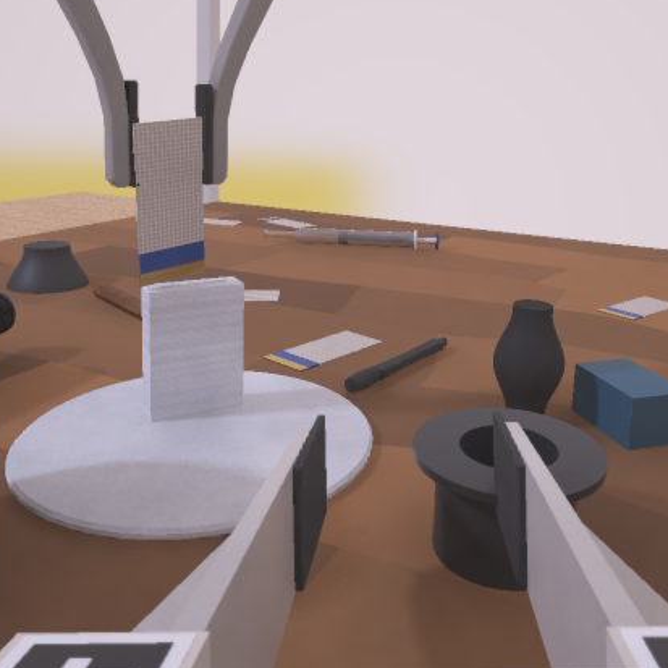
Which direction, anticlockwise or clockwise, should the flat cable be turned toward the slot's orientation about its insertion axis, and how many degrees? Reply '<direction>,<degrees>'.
clockwise,12
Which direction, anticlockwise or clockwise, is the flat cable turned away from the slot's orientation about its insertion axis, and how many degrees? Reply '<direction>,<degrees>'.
anticlockwise,12
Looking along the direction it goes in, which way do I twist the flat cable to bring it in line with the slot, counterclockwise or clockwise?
Twist it 12° clockwise.
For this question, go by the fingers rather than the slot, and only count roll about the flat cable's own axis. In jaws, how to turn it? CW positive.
+7°
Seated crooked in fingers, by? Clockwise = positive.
-7°
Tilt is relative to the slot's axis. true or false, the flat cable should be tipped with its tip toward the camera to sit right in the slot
true
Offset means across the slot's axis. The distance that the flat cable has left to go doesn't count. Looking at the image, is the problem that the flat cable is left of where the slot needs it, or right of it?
It's left of it.
